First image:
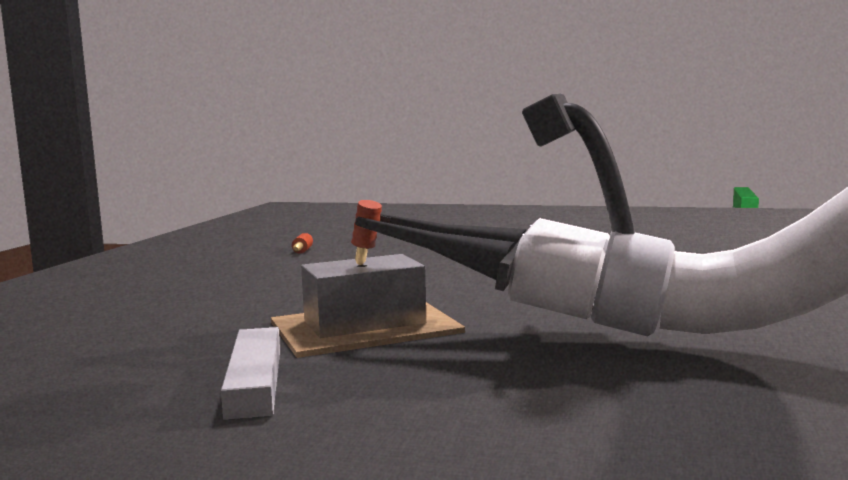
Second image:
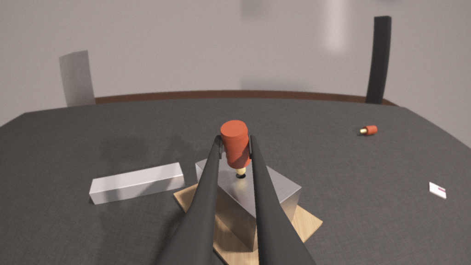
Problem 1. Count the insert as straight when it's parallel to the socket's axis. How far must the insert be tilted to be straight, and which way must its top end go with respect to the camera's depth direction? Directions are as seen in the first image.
12 degrees, top end away from the camera
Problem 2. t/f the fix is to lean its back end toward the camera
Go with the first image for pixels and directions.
false
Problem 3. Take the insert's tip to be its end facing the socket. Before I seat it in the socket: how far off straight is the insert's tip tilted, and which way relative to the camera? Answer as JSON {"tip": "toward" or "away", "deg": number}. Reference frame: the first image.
{"tip": "away", "deg": 12}
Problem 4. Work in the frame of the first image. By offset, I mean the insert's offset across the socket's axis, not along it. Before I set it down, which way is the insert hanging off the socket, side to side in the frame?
Left
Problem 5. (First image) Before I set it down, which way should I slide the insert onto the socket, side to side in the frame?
Right
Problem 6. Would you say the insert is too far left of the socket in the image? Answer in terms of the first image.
Yes
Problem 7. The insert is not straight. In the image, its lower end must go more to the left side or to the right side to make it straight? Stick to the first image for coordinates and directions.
right
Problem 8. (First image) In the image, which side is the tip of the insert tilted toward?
Left
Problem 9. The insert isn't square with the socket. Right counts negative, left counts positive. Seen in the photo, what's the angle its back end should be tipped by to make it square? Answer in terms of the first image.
11°
